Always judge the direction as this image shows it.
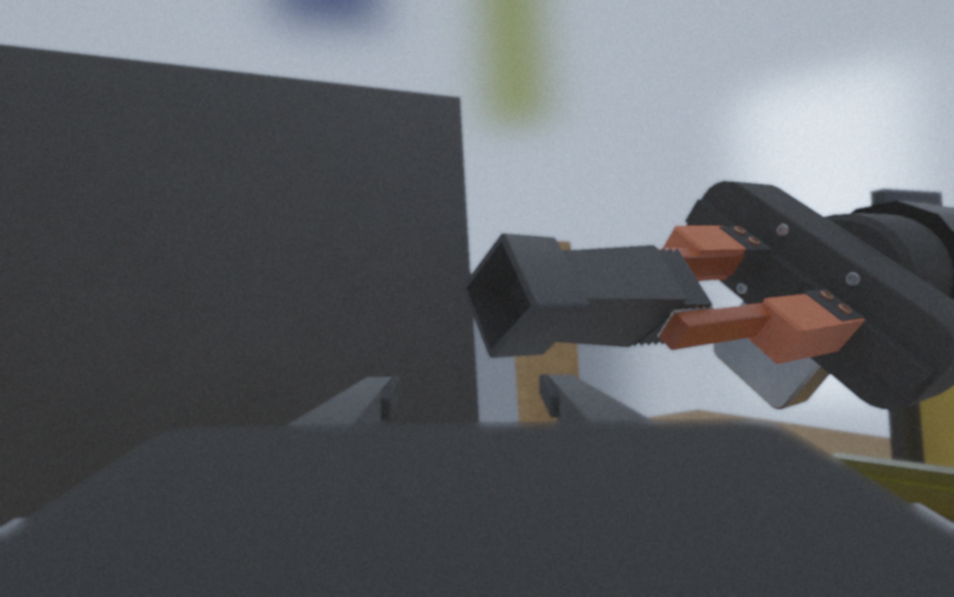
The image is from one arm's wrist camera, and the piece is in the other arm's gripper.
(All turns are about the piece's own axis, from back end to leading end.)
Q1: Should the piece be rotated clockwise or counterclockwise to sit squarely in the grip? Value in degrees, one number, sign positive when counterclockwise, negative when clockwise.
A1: +16
